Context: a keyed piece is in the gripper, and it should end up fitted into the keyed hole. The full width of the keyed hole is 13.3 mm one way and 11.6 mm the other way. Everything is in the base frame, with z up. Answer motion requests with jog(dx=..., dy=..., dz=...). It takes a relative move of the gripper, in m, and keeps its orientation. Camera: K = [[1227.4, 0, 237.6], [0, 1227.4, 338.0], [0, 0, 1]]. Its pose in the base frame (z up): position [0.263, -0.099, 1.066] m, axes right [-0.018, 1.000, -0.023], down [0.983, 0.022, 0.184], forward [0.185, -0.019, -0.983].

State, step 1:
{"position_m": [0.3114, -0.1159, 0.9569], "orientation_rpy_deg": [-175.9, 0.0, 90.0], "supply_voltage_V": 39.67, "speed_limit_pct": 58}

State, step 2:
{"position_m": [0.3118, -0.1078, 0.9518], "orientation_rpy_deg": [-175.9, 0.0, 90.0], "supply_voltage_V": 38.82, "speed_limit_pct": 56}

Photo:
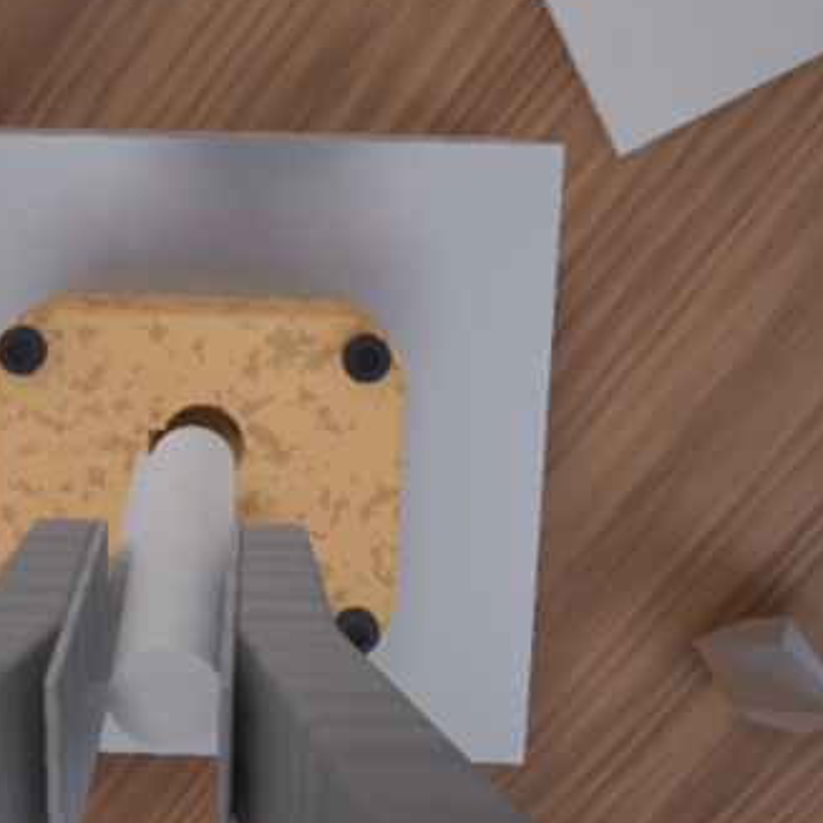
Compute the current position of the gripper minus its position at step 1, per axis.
[0.0004, 0.0081, -0.0051]

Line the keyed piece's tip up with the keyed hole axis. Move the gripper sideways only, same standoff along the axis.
jog(dx=0.0034, dy=0.0001, dz=0.0000)
